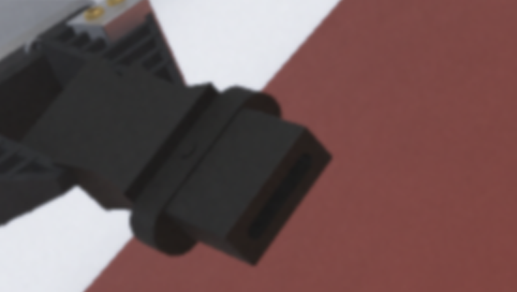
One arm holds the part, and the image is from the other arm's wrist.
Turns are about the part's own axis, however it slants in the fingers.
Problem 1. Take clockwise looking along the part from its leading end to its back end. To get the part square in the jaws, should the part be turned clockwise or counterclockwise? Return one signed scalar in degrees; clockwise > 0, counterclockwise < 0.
20
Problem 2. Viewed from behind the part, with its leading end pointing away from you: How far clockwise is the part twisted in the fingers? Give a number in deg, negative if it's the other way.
20
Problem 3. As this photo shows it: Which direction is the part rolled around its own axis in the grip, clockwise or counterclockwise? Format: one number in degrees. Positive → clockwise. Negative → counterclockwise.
-20
